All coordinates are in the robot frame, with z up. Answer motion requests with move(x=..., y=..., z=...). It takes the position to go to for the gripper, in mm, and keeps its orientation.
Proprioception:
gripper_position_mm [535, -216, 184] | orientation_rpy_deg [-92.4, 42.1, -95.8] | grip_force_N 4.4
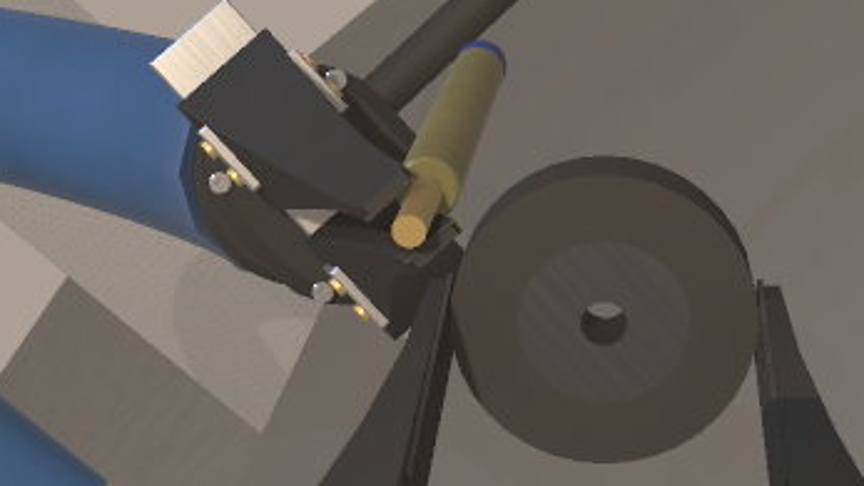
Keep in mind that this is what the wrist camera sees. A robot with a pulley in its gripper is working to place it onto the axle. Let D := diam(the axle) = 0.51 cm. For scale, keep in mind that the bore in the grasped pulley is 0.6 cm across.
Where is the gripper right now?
[535, -216, 184]
